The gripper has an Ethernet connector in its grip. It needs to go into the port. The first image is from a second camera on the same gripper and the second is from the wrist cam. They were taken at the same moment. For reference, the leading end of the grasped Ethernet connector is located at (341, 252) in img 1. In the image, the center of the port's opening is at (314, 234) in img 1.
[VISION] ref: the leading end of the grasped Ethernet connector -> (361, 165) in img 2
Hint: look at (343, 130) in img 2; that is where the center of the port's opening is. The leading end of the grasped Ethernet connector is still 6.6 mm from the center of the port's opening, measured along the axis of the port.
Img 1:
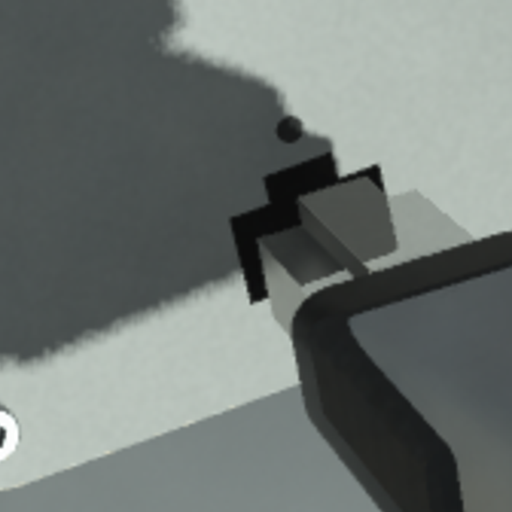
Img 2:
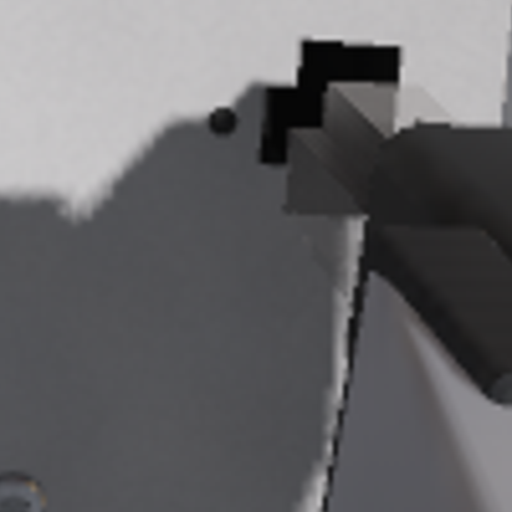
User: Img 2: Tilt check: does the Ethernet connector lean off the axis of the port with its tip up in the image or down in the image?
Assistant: Up
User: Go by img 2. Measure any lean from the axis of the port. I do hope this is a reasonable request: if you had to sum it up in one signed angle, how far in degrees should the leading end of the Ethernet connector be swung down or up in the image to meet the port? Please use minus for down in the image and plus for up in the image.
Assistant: -8°
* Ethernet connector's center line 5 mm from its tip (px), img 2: (386, 192)
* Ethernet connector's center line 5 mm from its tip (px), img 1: (366, 277)
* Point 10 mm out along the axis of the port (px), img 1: (375, 256)
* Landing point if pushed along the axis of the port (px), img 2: (341, 143)
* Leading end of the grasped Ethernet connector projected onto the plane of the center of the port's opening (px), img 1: (302, 238)
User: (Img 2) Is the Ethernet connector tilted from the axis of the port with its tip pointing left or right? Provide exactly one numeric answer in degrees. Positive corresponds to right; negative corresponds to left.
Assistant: -9
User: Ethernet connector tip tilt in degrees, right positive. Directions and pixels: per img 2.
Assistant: -9
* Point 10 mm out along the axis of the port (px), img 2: (373, 162)
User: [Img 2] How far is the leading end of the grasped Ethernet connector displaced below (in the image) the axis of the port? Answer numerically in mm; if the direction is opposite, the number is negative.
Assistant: 0.9
